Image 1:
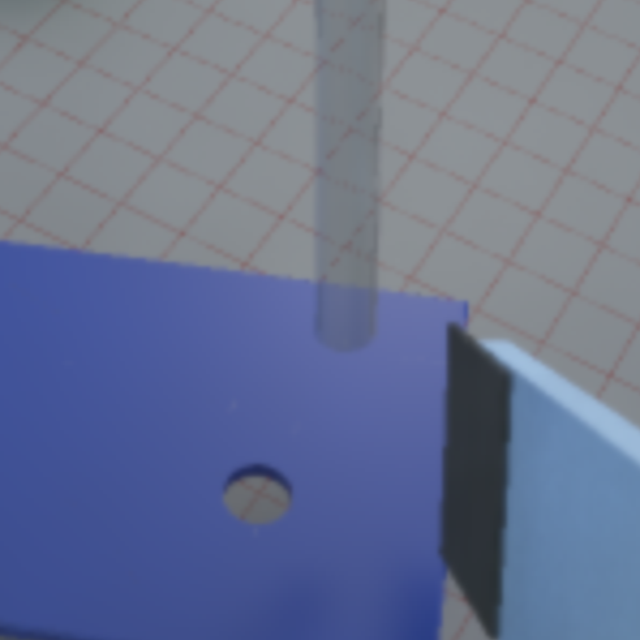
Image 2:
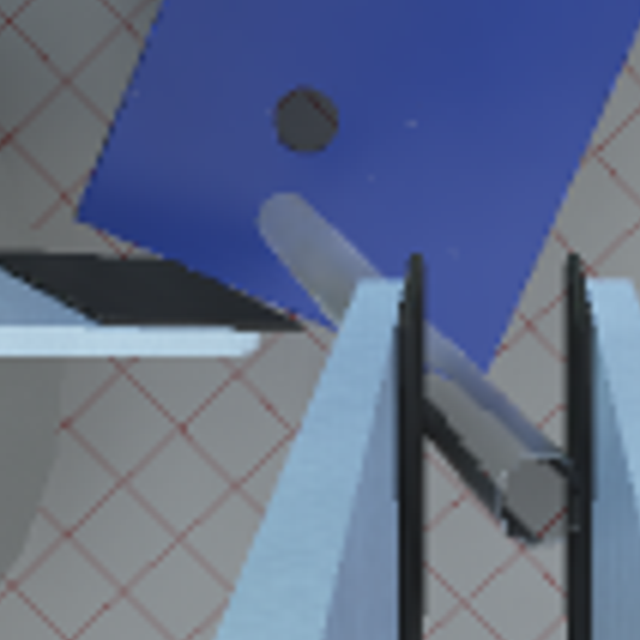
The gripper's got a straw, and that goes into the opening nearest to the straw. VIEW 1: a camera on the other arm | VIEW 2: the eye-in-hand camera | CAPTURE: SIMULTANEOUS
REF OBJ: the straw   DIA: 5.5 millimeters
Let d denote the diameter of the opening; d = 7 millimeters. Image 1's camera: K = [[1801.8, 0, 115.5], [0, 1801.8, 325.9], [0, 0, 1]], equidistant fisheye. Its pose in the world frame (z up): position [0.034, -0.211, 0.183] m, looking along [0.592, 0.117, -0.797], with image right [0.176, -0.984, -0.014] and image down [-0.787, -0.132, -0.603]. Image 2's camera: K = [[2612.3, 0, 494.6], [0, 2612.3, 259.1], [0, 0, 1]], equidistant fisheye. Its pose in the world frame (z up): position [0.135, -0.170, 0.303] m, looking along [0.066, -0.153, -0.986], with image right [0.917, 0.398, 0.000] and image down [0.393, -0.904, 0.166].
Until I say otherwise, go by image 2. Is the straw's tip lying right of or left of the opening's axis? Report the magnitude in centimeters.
left, 0.02 cm
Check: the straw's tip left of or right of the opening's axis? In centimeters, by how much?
left, 0.02 cm
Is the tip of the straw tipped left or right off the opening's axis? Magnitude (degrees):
left, 12°
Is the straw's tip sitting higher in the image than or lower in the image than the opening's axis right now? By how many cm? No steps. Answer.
lower, 0.68 cm
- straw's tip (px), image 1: (345, 331)
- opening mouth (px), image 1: (257, 493)
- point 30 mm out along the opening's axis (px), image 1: (275, 310)
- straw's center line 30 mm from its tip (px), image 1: (349, 47)
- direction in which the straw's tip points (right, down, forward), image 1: [0.07, 0.75, 0.66]
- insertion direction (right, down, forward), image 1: [0.01, 0.60, 0.80]
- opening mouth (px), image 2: (305, 121)
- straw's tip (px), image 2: (285, 220)
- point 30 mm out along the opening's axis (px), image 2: (282, 157)
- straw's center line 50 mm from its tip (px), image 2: (368, 311)
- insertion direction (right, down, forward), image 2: [0.00, -0.17, 0.99]
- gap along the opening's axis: 2.51 cm
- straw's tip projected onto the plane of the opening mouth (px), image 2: (304, 184)
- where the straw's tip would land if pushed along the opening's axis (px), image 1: (323, 481)
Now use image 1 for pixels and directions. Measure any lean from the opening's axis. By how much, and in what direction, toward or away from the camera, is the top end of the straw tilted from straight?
11° away from the camera
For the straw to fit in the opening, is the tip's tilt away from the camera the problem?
No
